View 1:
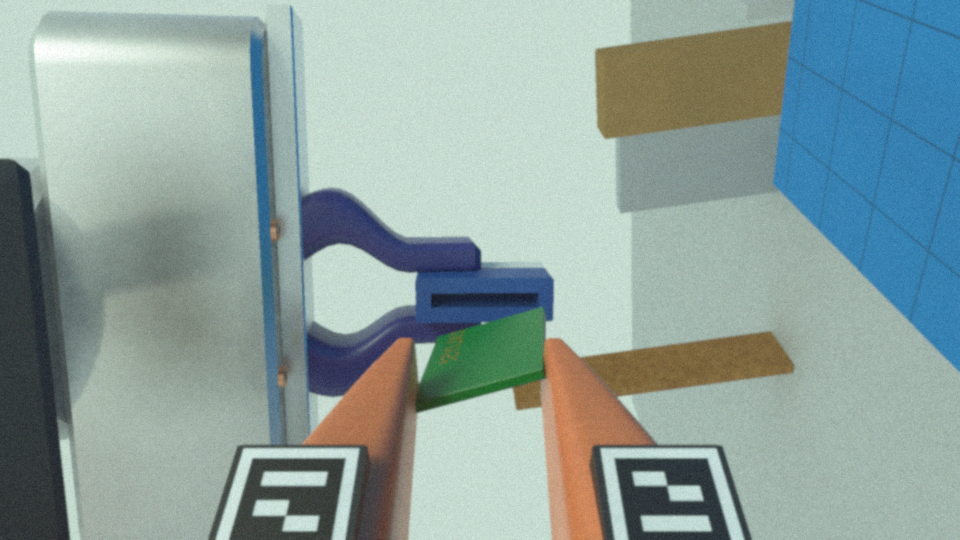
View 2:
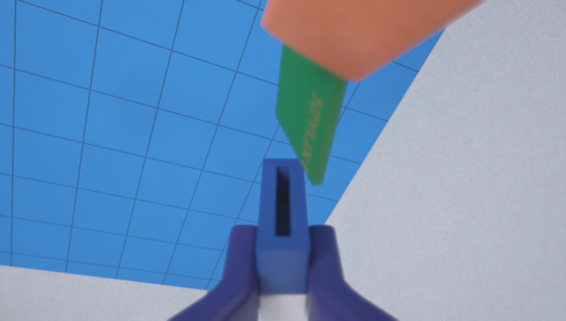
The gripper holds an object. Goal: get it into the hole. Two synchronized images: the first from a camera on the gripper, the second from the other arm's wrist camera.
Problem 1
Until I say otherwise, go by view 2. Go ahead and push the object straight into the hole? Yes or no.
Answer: No. Swing the object's tail end 6° to the left and 8° further from the camera, pivoting on its leading end. Twist it 19° clockwise, as seen from its tail end. Move the object 3 mm to the left and 1 mm nearer to the camera. Then guide it straight in.
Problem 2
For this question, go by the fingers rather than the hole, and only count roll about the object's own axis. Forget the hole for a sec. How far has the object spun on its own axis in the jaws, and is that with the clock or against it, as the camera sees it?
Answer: 19 degrees against the clock
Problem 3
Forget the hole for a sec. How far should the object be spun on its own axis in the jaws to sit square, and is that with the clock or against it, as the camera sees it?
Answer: 19 degrees with the clock
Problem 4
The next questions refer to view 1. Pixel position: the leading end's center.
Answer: (491, 326)
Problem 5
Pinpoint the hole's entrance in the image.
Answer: (484, 300)
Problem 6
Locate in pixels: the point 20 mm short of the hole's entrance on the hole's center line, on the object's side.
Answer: (490, 321)
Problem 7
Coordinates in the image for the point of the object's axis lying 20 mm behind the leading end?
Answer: (483, 363)
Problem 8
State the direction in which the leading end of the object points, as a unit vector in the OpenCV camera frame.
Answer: [0.09, -0.28, 0.96]
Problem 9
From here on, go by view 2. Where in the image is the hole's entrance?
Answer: (283, 197)
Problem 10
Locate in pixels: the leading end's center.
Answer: (296, 146)
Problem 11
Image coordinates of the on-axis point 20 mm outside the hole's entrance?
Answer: (283, 119)
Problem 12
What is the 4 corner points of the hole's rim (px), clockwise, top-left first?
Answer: (276, 166), (289, 166), (291, 236), (274, 236)
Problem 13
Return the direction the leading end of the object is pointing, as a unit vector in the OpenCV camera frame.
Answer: [-0.10, 0.75, 0.66]
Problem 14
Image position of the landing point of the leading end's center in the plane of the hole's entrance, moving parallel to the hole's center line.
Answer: (294, 195)
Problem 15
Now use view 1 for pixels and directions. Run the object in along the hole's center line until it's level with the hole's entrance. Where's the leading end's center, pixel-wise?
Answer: (487, 311)
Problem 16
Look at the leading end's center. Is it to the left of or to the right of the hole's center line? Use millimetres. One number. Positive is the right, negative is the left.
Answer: 1
